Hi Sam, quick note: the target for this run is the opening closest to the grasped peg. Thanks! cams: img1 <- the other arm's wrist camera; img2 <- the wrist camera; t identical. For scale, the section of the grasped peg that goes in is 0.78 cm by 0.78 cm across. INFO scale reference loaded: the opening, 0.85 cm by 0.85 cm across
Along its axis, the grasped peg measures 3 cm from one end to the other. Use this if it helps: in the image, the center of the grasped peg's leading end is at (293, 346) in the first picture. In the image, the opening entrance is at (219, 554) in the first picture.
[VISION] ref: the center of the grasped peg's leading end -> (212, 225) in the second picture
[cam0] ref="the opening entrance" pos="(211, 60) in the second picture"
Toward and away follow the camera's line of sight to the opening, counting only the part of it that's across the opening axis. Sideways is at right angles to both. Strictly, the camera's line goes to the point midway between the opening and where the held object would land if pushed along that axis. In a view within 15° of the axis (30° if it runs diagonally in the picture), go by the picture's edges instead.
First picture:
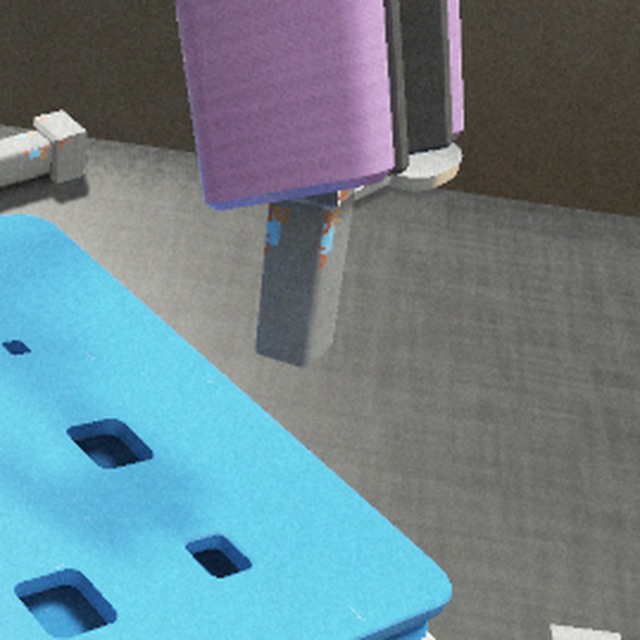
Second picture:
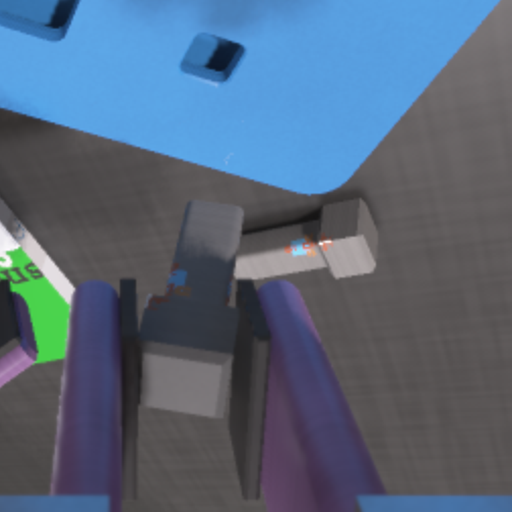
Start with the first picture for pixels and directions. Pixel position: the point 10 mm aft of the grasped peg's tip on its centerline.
(302, 271)

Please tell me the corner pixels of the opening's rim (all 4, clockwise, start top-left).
(182, 543), (222, 530), (257, 565), (216, 578)

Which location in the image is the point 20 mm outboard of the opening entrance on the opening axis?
(265, 445)

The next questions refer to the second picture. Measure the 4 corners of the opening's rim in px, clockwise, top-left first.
(198, 32), (248, 48), (224, 86), (176, 71)

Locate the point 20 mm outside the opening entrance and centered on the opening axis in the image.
(216, 153)

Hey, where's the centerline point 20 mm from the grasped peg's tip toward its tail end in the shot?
(192, 325)

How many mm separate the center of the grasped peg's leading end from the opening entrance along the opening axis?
35 mm

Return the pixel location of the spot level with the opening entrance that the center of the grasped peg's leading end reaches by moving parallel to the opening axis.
(205, 53)

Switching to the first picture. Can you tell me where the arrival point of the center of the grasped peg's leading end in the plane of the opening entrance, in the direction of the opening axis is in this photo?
(208, 552)

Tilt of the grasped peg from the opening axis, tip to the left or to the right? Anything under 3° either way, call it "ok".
Right

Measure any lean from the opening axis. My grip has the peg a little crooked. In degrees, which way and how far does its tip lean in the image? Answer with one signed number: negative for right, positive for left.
-13.9°

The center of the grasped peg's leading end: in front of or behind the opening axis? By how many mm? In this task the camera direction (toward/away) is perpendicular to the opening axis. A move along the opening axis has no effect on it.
1 mm in front

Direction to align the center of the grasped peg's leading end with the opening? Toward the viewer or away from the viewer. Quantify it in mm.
1 mm away

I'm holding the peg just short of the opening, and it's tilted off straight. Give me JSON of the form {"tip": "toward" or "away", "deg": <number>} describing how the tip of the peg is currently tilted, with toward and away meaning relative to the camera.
{"tip": "away", "deg": 6.8}

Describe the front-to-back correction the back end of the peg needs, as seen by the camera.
Leaning away from the camera

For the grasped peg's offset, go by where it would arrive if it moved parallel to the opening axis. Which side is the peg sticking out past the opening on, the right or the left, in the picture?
left

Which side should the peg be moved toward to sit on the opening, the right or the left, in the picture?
right

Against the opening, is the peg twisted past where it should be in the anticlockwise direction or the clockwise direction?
anticlockwise
